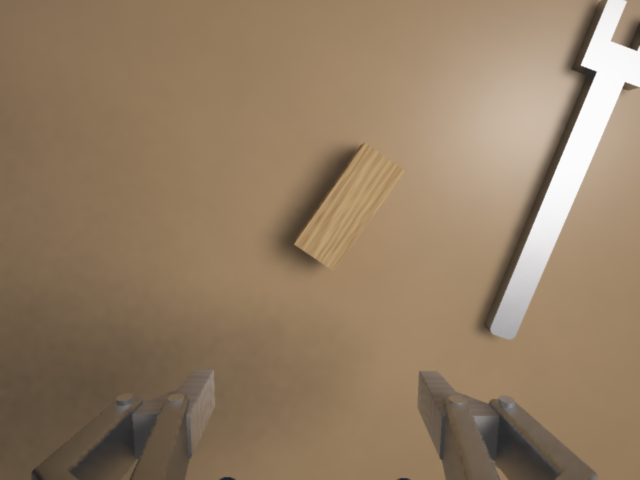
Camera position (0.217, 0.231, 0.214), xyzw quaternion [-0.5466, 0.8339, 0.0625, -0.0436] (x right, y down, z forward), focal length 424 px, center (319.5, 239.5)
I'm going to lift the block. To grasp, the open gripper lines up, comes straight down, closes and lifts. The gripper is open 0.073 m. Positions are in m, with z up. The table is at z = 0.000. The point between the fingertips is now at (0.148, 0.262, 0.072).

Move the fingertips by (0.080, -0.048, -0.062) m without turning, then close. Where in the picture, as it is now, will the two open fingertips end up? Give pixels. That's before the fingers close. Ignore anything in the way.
(265, 139) and (419, 140)

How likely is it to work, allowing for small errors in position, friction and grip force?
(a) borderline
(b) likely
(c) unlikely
c
